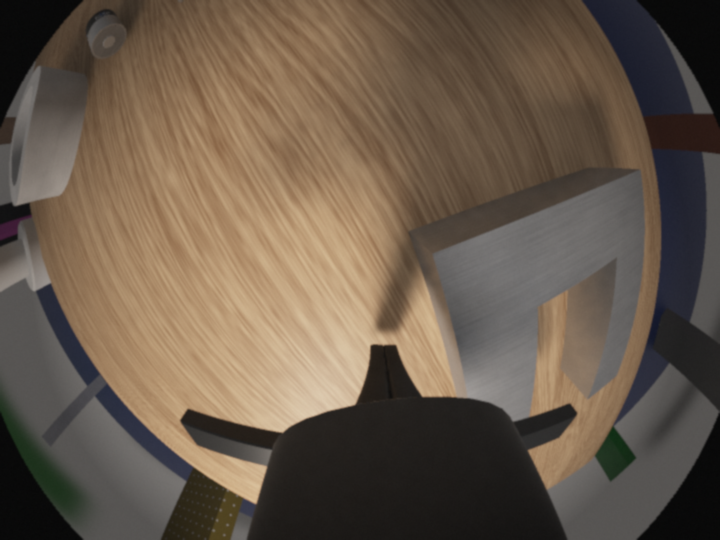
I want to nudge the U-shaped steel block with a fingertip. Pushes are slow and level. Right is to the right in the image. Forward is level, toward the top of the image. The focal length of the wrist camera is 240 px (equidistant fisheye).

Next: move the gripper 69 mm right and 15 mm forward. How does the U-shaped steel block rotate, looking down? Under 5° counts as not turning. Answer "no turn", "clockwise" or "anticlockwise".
no turn

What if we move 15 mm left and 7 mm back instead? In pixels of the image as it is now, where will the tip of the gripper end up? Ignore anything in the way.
(347, 359)
